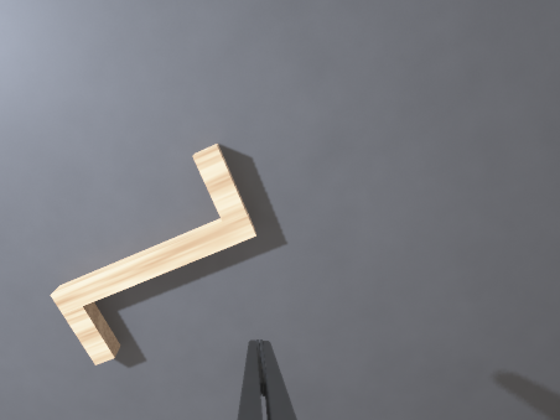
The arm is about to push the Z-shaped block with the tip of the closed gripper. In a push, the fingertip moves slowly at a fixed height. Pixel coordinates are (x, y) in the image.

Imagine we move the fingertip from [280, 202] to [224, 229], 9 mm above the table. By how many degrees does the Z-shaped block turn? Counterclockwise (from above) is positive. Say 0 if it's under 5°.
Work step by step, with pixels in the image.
In the image, it goes mostly left.
The center of mass is at [152, 262].
The push's line passes through the center of mass.
Pushing left, through the center of mass, slides it with almost no turn.
Answer: 0
